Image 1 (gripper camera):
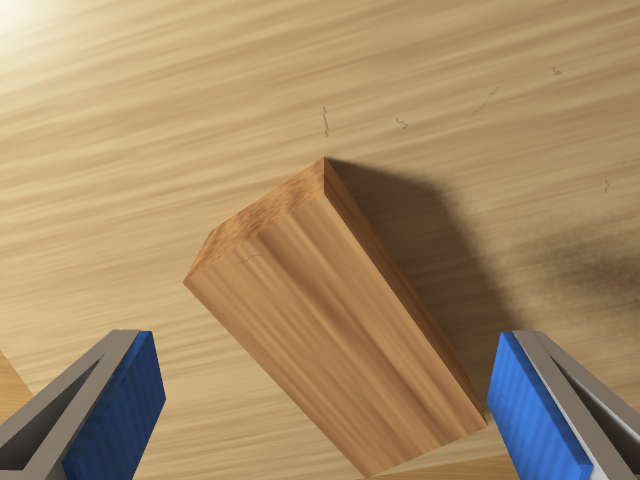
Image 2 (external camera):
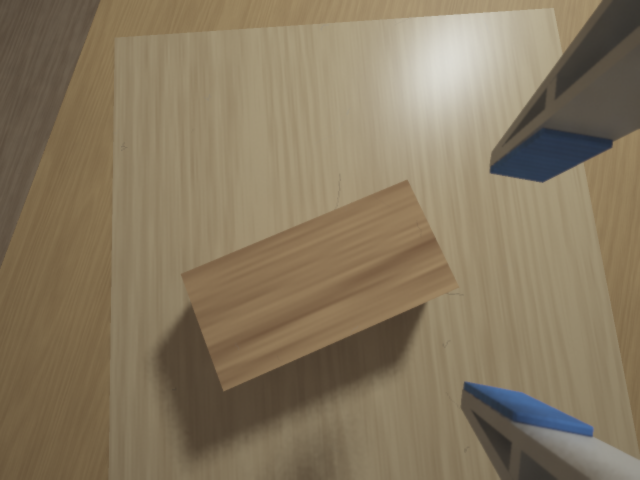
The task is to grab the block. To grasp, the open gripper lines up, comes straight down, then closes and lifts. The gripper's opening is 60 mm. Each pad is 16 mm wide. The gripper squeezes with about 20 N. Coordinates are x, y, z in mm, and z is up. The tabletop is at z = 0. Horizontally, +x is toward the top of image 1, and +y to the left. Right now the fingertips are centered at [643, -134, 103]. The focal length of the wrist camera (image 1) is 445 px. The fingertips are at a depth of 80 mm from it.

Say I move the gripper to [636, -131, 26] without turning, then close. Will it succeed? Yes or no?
No

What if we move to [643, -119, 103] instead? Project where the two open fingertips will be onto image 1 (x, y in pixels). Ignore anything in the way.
[77, 364] and [408, 366]

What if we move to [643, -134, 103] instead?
[162, 365] and [494, 366]

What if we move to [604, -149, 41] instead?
[283, 329] and [458, 329]

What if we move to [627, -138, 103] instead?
[193, 426] and [499, 428]

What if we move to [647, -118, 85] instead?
[114, 290] and [396, 290]

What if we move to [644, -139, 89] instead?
[208, 312] and [498, 313]
